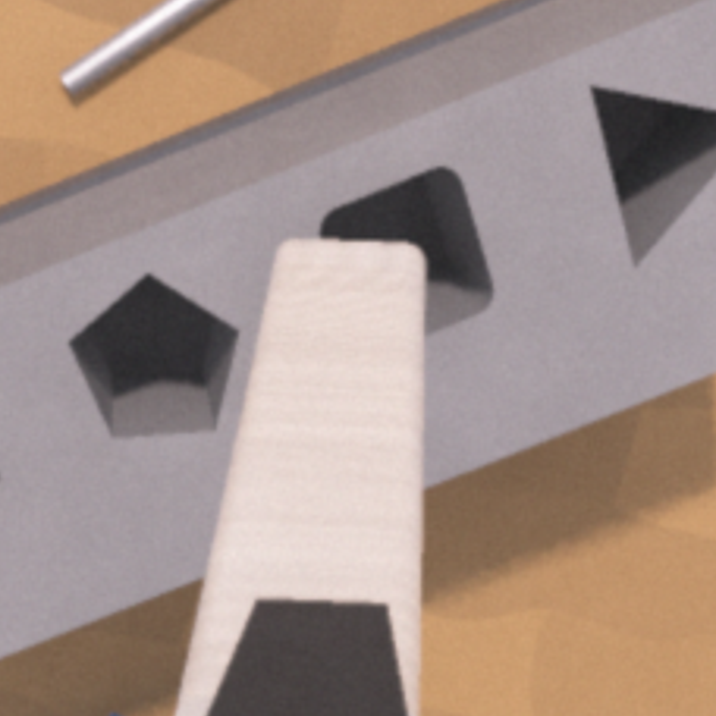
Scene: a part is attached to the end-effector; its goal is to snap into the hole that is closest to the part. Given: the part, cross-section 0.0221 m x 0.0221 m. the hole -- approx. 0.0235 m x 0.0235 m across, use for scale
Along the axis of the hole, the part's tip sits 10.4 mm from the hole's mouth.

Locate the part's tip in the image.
(349, 313)

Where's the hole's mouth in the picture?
(408, 262)

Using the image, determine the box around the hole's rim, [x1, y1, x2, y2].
[312, 158, 499, 360]

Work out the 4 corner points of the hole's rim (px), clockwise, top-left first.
(312, 217), (455, 158), (499, 306), (363, 360)

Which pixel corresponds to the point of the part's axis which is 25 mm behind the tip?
(341, 390)

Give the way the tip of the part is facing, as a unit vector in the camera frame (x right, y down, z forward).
[0.04, -0.65, 0.76]

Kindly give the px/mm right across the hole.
6.3

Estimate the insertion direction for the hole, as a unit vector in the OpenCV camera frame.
[-0.16, -0.48, 0.86]

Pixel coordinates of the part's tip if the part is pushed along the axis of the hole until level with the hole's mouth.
(339, 299)

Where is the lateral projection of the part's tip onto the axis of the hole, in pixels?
(420, 275)

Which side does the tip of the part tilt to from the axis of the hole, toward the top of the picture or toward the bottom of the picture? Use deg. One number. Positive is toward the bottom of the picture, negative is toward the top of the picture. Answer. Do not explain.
-11.5

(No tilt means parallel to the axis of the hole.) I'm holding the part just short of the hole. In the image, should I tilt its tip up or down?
Down

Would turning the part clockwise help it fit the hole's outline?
No.

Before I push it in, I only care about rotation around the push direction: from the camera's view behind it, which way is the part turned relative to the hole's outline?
Clockwise

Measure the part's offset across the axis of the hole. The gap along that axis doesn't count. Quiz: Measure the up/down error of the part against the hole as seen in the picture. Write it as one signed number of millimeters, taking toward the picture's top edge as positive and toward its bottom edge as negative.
-5.2 mm

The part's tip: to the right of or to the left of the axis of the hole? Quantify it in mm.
10.9 mm left

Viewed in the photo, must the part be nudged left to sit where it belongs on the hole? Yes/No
No

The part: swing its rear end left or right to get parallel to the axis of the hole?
Right

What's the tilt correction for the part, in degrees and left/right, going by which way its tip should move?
11.0° left
